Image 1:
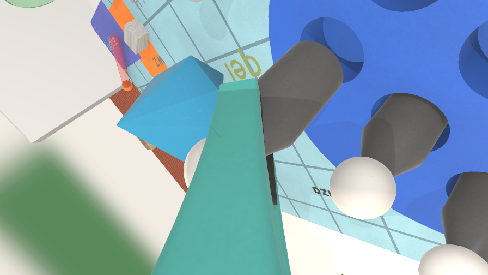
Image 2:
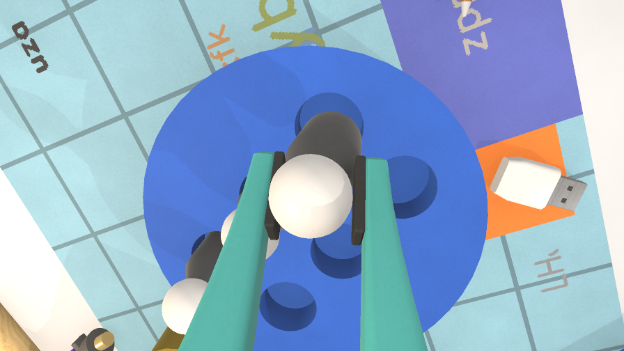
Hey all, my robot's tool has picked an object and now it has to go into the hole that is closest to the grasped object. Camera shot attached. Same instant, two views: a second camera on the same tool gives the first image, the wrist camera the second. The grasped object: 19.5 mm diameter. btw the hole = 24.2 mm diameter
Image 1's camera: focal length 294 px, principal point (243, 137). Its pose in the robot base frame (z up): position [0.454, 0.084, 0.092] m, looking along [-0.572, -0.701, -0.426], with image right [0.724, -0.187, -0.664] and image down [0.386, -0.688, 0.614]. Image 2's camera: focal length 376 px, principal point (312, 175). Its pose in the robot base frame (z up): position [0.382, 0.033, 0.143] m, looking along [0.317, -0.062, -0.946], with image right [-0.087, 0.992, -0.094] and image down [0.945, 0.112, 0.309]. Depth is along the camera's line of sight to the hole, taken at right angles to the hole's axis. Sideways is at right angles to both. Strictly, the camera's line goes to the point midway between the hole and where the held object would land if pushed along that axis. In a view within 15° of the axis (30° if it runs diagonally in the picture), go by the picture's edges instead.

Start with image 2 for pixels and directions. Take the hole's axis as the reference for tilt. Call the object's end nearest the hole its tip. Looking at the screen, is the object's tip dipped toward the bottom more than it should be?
No
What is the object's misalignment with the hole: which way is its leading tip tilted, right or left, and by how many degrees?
Right, 3 degrees
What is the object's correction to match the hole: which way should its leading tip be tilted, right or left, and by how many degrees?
Left, 3 degrees
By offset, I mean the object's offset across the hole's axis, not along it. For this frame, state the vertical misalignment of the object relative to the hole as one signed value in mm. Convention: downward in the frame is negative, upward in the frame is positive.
-2 mm
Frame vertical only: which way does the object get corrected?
Toward the top
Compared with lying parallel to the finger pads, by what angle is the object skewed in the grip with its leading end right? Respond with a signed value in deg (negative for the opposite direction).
4
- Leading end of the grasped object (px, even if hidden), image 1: (315, 68)
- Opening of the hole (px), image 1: (329, 52)
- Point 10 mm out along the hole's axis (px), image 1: (312, 67)
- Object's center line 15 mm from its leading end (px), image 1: (287, 97)
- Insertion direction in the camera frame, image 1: [0.66, -0.61, 0.43]
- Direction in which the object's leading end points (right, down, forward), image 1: [0.63, -0.66, 0.41]
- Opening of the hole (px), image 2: (328, 127)
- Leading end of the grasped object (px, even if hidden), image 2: (331, 141)
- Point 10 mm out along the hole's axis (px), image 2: (327, 133)
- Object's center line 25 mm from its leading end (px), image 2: (322, 165)
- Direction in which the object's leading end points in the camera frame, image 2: [0.14, -0.34, 0.93]
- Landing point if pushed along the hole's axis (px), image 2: (332, 133)
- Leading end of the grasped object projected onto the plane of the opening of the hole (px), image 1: (335, 49)
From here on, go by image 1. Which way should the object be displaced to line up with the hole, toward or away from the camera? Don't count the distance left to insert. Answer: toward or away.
away
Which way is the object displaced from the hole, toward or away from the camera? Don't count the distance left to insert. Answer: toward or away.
toward
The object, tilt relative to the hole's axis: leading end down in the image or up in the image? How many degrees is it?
3° up
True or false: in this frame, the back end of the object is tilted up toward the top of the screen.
False
